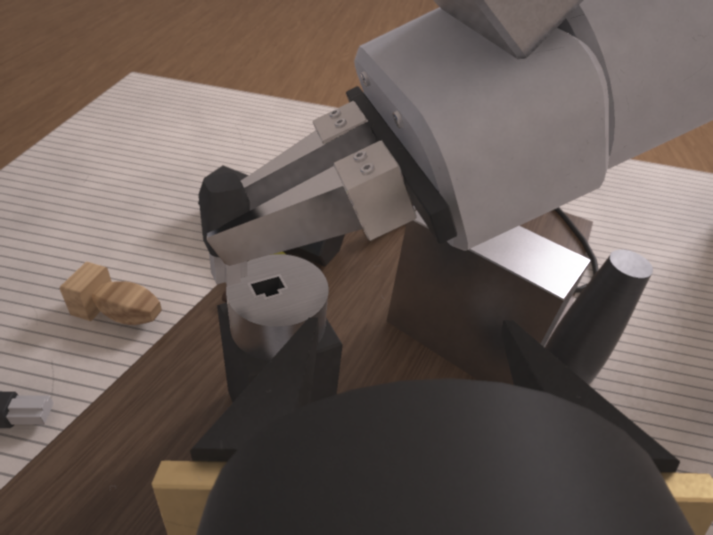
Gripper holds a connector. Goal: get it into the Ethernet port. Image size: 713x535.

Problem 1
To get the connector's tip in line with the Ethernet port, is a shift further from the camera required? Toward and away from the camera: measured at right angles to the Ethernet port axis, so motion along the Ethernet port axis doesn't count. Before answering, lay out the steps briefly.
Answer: Bottom at [229, 275], Ethernet port at [267, 285]
Gap along the axis ≈ 12.2 mm
Pushed straight in, it lands at [231, 297]
Its miss has a component of 9.5 px nearer to the camera
Scale that way ≈ 1.83 px/mm
Offset = 9.5 / 1.83 = 5.2 mm
Answer: yes
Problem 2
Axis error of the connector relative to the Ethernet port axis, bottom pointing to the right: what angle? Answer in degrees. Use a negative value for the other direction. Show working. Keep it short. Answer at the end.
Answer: Bottom at [229, 275]
30 mm back along its center line: [224, 208]
If it were straight, that would be at [222, 209]
The difference has a component of 2.0 px to the right
At about 3.13 px/mm, that's 2.0 / 3.13 = 0.6 mm
Its top leans asin(0.6 / 30) = 1° that way, so its bottom points to the left
Answer: -1
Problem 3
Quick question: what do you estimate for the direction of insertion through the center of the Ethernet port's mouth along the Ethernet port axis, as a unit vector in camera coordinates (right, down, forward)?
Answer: [-0.10, 0.73, 0.68]
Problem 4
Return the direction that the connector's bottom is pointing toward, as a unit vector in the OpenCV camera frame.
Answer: [-0.11, 0.74, 0.66]
